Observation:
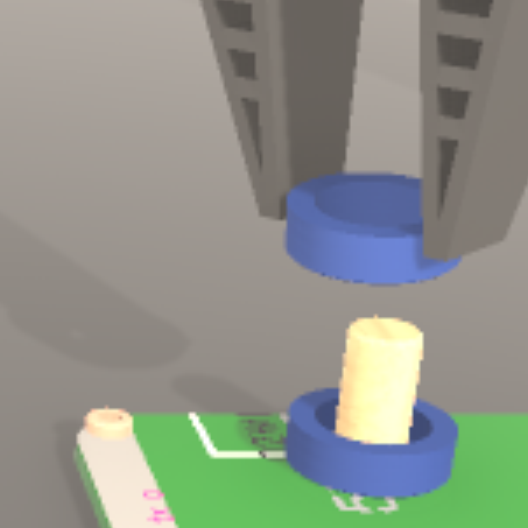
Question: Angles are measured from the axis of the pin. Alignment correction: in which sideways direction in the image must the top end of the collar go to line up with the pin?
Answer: Right
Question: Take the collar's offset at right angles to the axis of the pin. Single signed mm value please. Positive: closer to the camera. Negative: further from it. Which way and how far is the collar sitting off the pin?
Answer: -3
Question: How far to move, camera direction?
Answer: 3 mm toward the camera.
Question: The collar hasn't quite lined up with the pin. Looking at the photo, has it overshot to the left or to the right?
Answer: It has overshot to the left.
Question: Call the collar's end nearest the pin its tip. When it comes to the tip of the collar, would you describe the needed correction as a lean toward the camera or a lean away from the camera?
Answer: Toward
